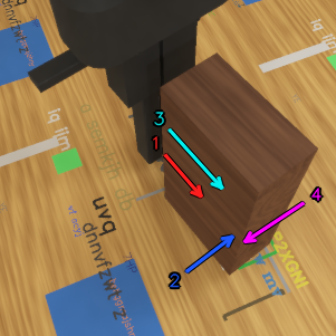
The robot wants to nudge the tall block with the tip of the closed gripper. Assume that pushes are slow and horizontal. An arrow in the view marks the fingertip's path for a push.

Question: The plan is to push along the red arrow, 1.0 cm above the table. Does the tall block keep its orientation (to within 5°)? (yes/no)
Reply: yes
